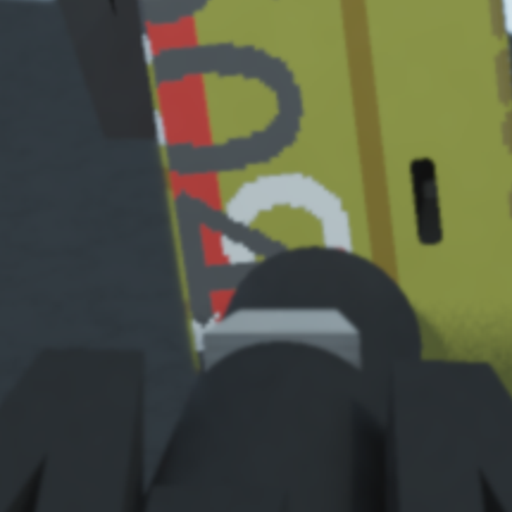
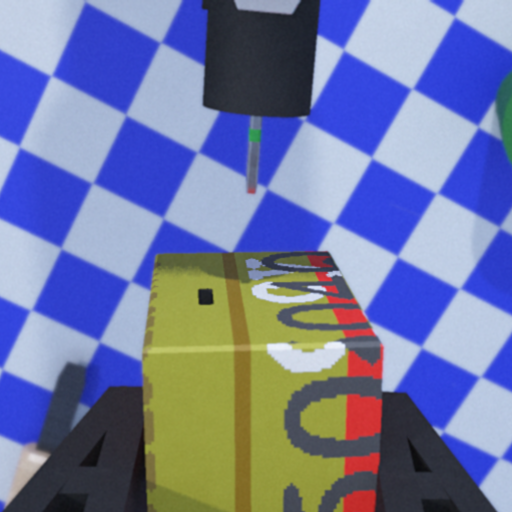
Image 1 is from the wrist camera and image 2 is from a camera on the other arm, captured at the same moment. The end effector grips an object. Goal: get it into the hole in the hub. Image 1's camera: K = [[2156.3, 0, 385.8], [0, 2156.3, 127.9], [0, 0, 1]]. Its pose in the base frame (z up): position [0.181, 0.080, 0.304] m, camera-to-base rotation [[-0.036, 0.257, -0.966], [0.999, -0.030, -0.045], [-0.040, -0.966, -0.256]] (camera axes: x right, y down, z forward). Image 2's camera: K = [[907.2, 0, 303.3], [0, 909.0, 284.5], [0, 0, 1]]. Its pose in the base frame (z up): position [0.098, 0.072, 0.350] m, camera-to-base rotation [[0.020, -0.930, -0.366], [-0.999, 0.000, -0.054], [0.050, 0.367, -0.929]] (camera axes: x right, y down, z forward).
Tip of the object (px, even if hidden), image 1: [340, 285]
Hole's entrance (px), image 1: [426, 201]
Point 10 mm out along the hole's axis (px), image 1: [423, 272]
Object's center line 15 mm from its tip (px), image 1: [299, 414]
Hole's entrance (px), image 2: [205, 296]
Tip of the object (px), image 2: [250, 189]
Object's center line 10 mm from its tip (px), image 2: [258, 80]
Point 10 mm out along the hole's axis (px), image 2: [204, 193]
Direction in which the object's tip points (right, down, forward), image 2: [-0.09, 0.95, 0.30]
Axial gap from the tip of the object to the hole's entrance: 10.3 mm
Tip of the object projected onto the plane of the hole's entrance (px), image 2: [250, 295]
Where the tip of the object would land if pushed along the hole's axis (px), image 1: [350, 211]

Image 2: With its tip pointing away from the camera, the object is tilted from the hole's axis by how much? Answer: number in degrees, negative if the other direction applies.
1

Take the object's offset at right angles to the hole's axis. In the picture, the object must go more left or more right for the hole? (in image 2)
More left

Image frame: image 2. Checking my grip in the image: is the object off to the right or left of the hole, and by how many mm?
Right, 4.3 mm

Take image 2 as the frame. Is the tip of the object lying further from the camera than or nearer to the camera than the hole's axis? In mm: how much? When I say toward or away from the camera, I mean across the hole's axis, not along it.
0.3 mm further

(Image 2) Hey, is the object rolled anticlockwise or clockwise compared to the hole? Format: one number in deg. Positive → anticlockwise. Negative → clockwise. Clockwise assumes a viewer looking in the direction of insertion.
-3
